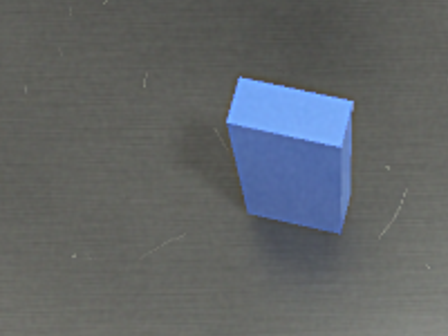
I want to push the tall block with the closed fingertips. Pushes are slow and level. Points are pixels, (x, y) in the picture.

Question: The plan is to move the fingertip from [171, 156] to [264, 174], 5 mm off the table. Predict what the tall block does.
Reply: It slides, and turns clockwise by about 10° (seen from above).
